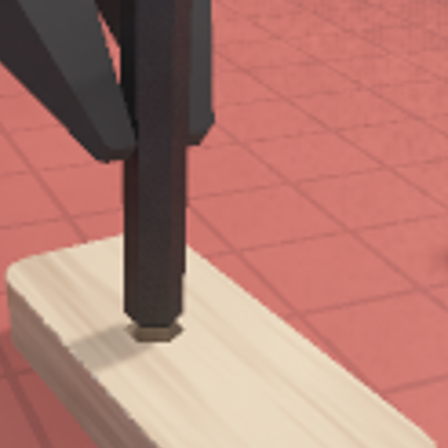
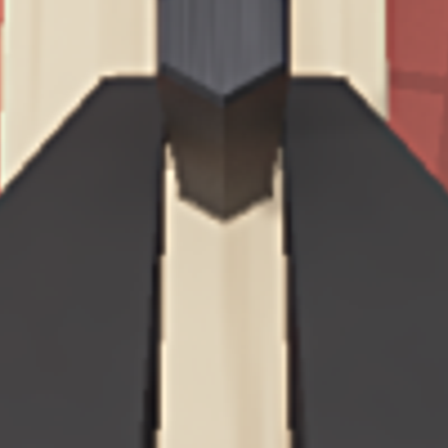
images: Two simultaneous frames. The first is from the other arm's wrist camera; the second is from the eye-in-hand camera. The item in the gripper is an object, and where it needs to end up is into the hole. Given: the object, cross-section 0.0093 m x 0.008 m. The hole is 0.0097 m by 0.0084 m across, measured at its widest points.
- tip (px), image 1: (154, 316)
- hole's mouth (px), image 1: (154, 328)
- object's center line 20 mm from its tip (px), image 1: (154, 196)
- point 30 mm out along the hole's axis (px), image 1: (154, 143)
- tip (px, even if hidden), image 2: (224, 168)
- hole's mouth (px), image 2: (224, 171)
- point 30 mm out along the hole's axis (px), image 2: (224, 105)
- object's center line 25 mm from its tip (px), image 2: (224, 113)
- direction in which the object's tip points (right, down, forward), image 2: [0.00, 0.20, 0.98]
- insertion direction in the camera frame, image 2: [0.00, 0.20, 0.98]
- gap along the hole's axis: 2.3 mm
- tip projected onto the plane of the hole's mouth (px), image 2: (224, 172)
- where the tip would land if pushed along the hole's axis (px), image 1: (154, 328)

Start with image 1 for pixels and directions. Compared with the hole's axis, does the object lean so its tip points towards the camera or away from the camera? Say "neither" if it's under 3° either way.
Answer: neither

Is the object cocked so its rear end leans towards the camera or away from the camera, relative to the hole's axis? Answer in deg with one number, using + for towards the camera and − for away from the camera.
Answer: 0

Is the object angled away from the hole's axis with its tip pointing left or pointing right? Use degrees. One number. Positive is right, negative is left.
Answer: 0

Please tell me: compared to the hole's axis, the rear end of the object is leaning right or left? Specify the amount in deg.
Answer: 0°

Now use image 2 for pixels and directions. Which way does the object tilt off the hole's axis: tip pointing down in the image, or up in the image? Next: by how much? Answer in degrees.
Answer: 0°
